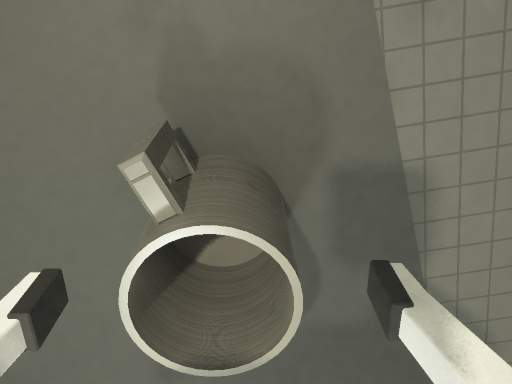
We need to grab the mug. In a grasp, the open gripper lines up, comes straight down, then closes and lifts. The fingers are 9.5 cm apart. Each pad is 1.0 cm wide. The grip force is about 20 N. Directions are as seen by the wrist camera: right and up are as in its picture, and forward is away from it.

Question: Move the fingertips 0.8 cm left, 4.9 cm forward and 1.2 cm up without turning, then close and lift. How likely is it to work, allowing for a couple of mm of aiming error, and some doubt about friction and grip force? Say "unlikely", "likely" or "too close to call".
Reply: too close to call

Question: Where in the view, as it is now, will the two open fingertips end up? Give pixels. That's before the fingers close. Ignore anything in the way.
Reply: [99, 231] and [320, 225]
